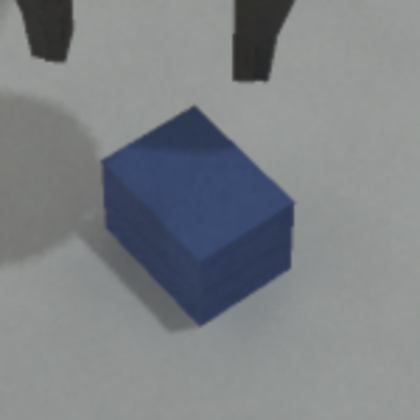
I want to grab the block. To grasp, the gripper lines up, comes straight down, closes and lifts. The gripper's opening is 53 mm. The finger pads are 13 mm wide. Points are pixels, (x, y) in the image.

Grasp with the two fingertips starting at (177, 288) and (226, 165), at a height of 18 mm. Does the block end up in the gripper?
No
